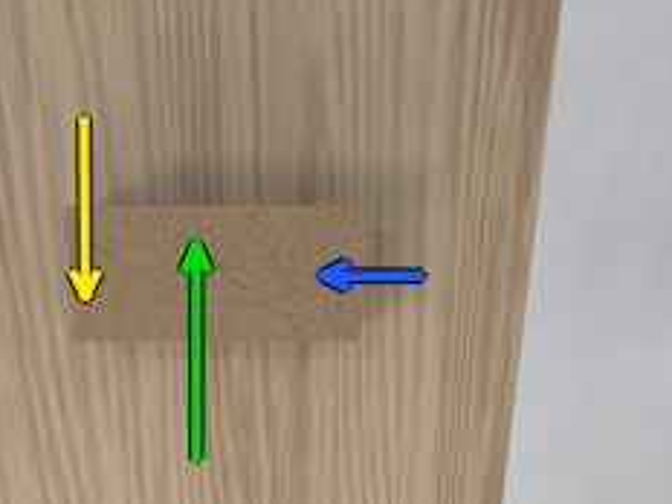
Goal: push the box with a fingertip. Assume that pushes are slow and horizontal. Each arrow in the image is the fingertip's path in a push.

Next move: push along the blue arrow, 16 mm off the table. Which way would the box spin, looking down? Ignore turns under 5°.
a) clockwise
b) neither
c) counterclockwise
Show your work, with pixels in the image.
The push goes from [421, 275] to [322, 275].
In the image, it goes mostly left.
The center of mass is at [216, 275].
The push's line passes through the center of mass.
Pushing left, through the center of mass, slides it with almost no turn.
Answer: b
